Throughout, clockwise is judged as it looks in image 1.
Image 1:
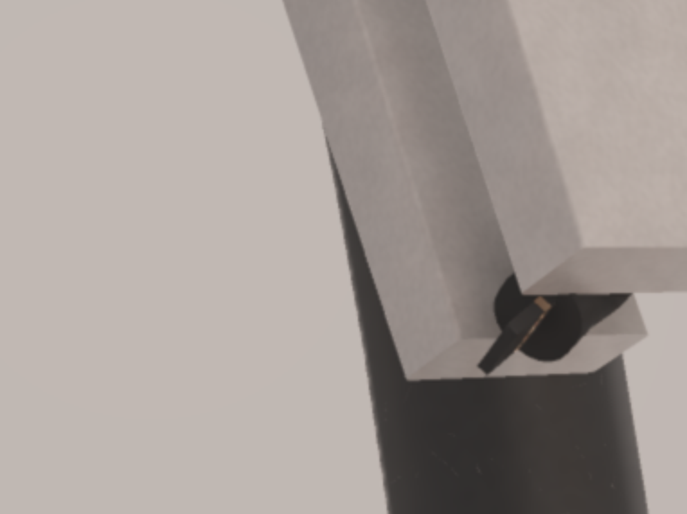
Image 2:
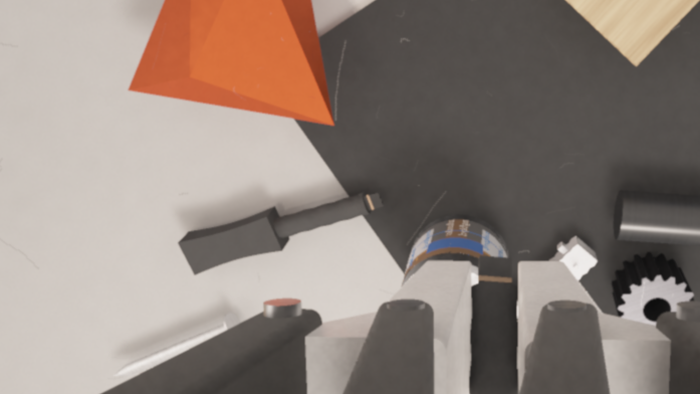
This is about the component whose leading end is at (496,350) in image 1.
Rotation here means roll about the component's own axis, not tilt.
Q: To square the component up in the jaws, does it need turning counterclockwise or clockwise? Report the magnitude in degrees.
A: Clockwise, 12°

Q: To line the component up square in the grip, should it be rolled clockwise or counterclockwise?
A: Clockwise
